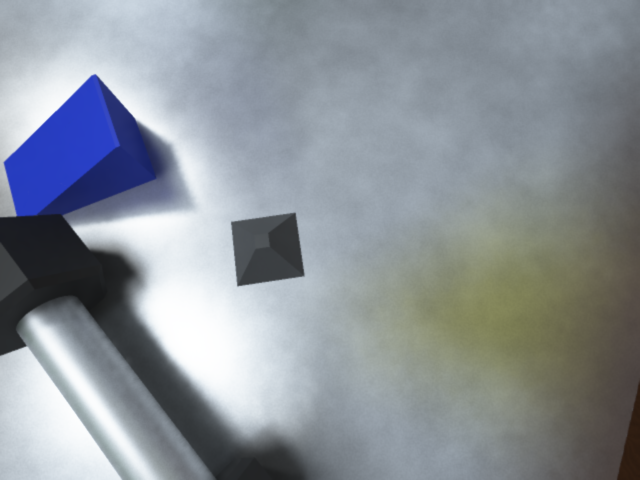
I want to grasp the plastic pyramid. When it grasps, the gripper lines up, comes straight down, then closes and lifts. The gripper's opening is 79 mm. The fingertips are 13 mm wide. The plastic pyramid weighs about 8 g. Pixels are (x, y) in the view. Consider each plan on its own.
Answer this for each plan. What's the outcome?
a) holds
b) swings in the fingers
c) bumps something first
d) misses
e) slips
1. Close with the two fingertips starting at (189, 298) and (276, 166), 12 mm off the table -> e
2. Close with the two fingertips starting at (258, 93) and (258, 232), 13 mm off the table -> c
